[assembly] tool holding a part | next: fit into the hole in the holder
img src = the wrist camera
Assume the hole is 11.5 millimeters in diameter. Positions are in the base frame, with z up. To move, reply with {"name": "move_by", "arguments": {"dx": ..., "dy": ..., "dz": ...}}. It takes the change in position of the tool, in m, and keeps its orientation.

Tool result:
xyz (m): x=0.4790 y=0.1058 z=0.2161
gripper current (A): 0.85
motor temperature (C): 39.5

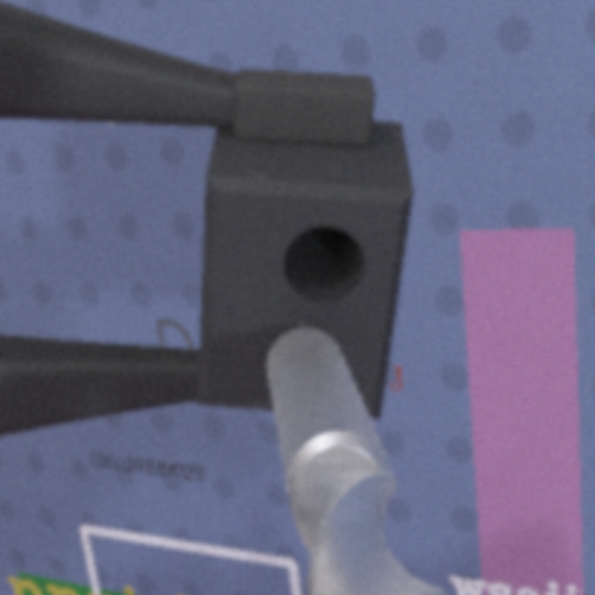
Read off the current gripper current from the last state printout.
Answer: 0.85 A
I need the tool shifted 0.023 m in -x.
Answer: {"name": "move_by", "arguments": {"dx": -0.0230, "dy": 0.0000, "dz": 0.0000}}
